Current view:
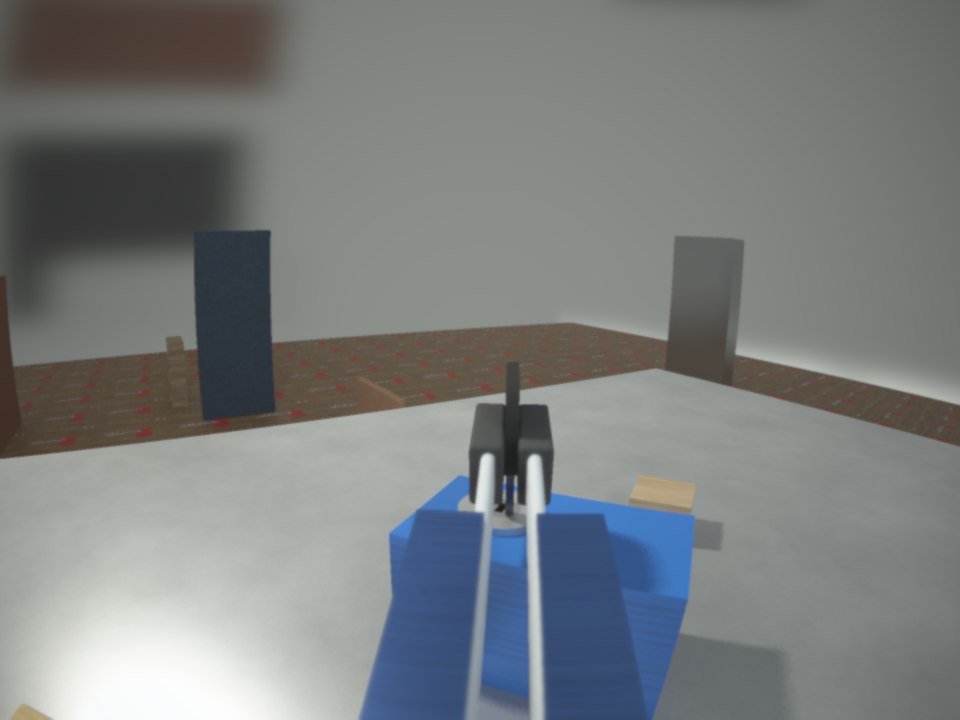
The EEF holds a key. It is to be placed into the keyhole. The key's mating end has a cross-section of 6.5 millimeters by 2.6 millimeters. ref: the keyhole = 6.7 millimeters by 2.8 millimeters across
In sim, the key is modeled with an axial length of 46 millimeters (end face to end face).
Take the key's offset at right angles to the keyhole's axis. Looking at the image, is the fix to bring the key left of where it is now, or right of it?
The fix is to bring it left.
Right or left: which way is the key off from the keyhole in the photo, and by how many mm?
Right, 2.5 mm
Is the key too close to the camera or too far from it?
Too close
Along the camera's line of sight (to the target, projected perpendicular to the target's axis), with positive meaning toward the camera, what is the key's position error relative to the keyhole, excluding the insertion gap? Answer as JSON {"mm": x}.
{"mm": 3.8}
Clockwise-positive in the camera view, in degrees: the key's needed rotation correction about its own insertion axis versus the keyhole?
19°
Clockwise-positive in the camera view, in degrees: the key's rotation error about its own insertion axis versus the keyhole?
-19°
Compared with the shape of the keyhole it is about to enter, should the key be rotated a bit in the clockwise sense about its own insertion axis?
Yes
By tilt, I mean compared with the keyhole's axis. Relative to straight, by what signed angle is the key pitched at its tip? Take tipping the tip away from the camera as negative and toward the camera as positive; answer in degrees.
-8°
